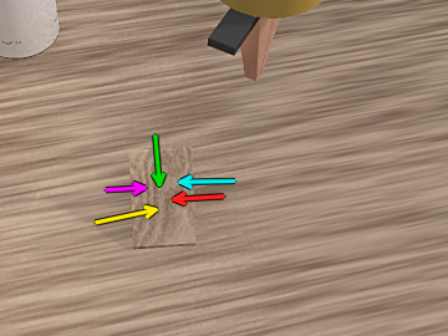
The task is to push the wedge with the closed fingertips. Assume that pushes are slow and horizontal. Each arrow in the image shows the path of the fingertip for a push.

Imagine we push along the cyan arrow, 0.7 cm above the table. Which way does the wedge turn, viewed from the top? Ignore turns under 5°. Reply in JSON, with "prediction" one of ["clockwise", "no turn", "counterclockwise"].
{"prediction": "counterclockwise"}
